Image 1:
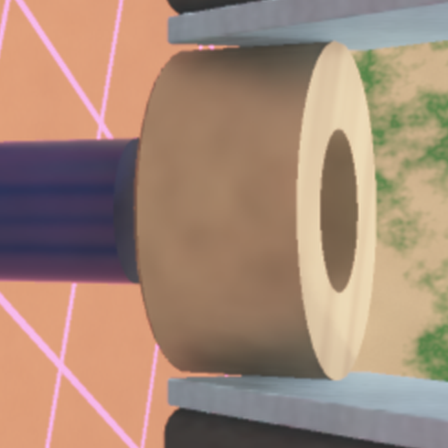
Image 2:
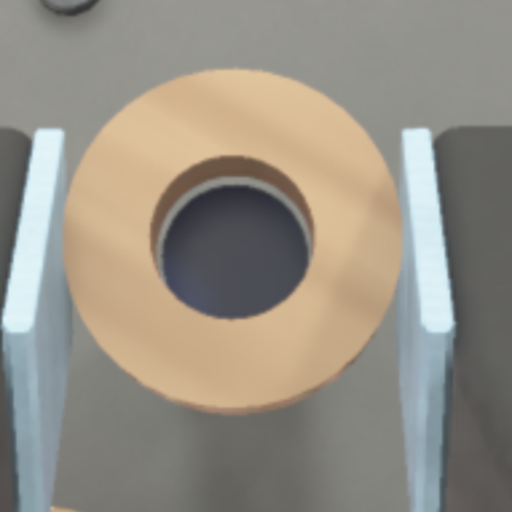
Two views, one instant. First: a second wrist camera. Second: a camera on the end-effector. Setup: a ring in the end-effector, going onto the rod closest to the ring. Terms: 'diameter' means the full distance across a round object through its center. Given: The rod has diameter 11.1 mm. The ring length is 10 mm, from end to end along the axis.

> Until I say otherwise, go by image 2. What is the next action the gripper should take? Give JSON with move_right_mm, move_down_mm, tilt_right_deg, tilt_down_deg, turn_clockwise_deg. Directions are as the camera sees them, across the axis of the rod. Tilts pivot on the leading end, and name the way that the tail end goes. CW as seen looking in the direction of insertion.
{"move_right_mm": 0.0, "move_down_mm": -0.1, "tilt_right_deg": 0, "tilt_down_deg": 0, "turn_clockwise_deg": 0}
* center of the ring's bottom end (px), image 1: x=185, y=211
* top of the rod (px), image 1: x=137, y=210
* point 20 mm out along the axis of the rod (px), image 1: x=436, y=210
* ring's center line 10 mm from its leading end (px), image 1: x=332, y=210
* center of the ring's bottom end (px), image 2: x=234, y=253
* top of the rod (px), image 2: x=234, y=257
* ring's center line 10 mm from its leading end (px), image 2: x=232, y=238
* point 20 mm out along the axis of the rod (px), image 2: x=230, y=224
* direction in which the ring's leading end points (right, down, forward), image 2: [0.03, 0.11, 0.99]
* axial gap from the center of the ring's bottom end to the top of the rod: 3.5 mm
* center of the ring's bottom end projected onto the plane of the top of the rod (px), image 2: x=235, y=258
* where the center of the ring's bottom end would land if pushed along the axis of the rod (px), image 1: x=137, y=211
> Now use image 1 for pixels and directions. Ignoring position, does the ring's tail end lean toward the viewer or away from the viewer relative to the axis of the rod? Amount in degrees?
0°
